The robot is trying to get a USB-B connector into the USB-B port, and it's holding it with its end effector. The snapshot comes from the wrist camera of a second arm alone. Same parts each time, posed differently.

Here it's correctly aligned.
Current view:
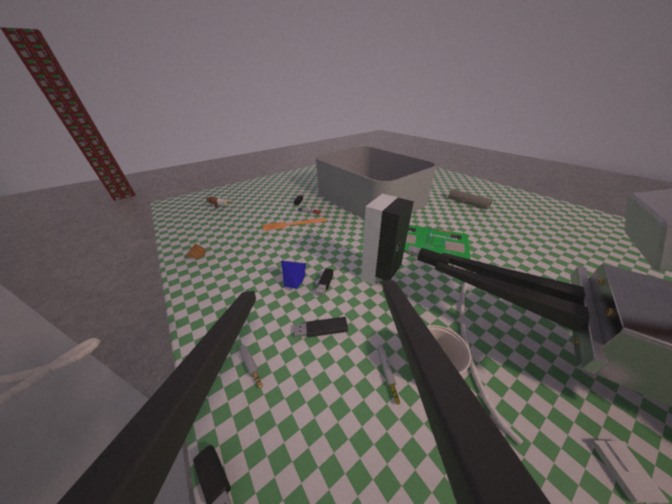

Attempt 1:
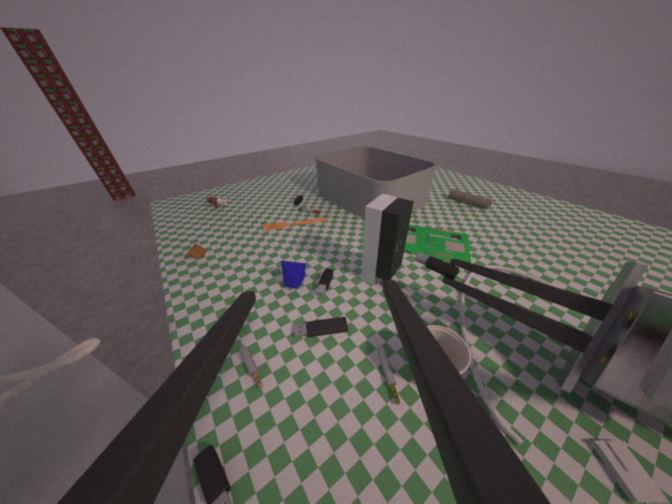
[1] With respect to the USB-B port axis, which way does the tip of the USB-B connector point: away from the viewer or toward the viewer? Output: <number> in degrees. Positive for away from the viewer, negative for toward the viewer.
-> +6
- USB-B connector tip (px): (416, 256)

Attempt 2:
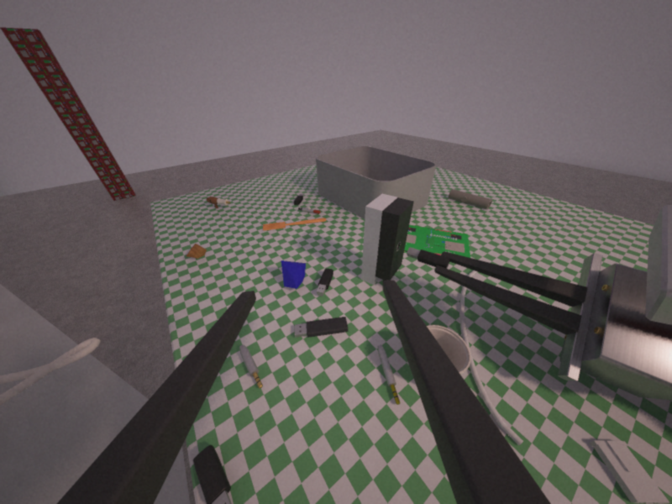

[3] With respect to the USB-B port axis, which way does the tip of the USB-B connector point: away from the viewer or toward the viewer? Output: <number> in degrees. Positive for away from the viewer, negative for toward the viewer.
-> +2
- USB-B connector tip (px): (408, 251)

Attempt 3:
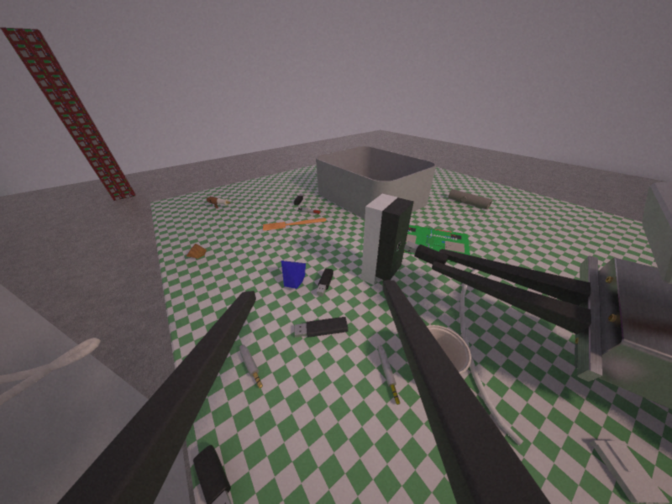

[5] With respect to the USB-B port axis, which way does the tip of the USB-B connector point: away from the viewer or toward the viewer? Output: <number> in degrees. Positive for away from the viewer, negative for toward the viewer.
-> +2
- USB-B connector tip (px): (406, 245)

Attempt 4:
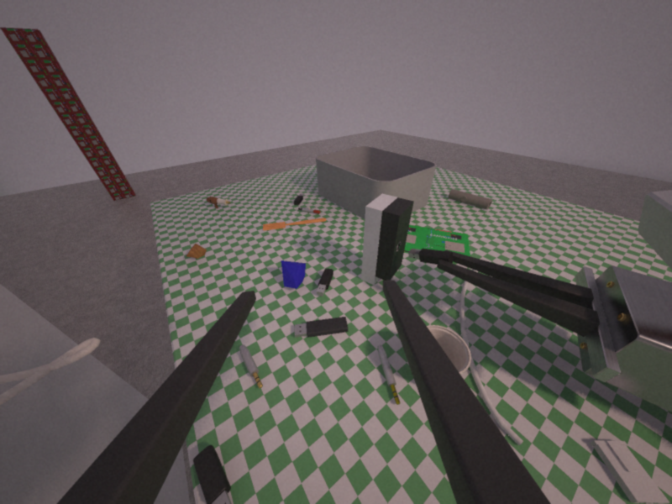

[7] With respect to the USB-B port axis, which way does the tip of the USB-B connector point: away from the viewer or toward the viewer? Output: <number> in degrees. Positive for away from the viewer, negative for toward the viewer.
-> +16
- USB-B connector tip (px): (410, 253)
